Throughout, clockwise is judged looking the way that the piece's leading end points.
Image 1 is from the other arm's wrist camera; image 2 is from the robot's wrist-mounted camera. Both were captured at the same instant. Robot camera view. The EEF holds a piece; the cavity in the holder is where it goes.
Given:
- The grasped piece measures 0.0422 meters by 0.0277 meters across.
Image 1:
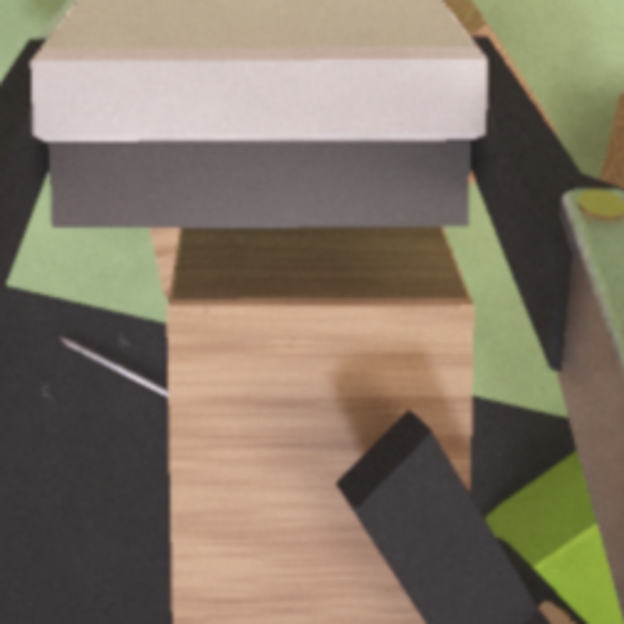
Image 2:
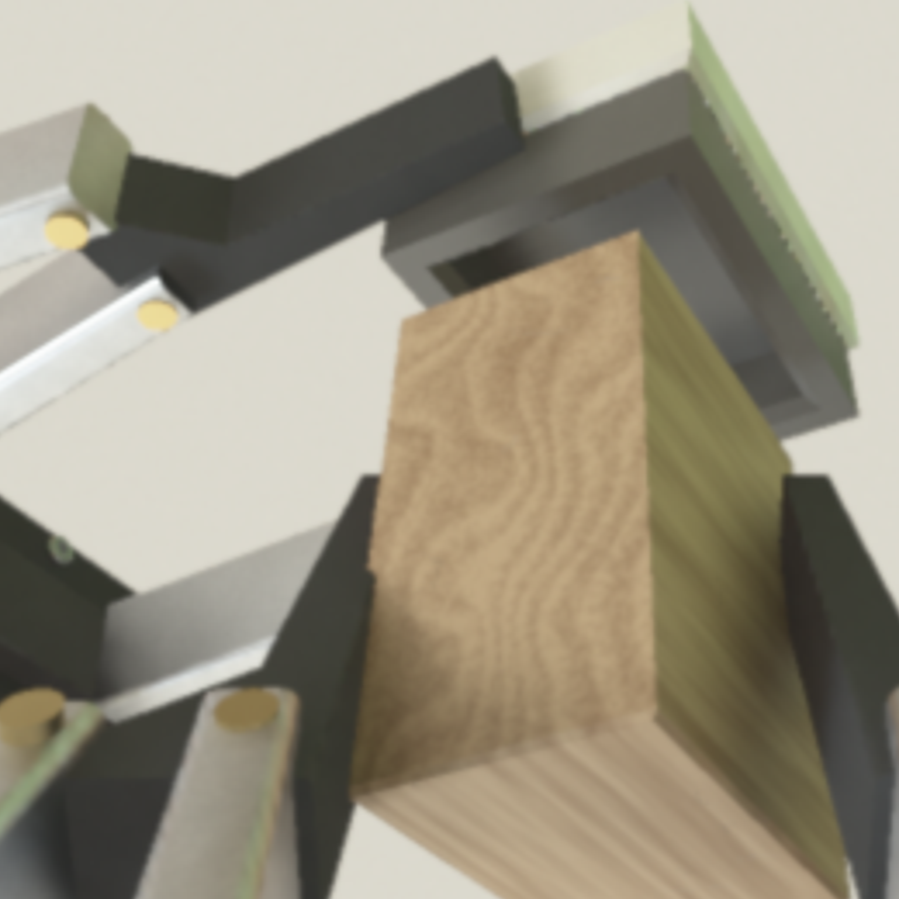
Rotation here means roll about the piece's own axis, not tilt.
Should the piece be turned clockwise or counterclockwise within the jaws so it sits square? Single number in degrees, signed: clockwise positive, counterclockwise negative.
27
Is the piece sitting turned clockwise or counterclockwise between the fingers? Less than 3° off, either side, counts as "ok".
Counterclockwise
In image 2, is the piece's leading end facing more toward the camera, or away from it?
Away
